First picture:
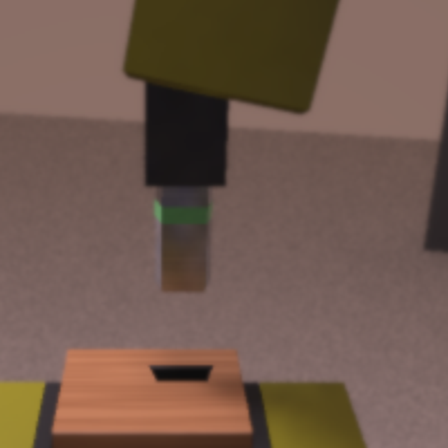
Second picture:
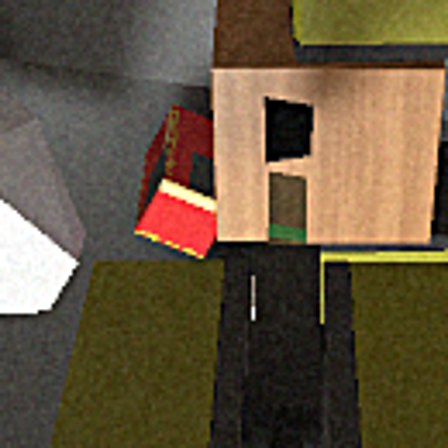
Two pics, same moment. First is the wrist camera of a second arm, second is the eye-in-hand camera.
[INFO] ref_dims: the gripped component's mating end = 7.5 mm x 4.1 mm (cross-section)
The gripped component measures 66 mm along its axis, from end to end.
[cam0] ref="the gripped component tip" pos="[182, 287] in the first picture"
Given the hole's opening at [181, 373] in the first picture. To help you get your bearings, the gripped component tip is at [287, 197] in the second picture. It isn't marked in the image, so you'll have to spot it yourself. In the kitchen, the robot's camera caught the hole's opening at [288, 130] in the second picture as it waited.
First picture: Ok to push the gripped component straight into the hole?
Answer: Yes. It's lined up and straight, so push it straight in.
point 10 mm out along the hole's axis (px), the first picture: [182, 306]
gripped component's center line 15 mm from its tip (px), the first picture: [184, 175]
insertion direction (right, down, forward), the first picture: [0.00, 0.87, 0.49]
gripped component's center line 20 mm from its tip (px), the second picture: [286, 319]
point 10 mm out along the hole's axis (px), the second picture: [288, 182]
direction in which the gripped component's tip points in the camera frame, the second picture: [0.02, -0.69, 0.73]
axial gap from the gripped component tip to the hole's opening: 13 mm
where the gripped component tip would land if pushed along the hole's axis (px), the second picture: [288, 130]
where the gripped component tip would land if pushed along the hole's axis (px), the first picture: [181, 373]
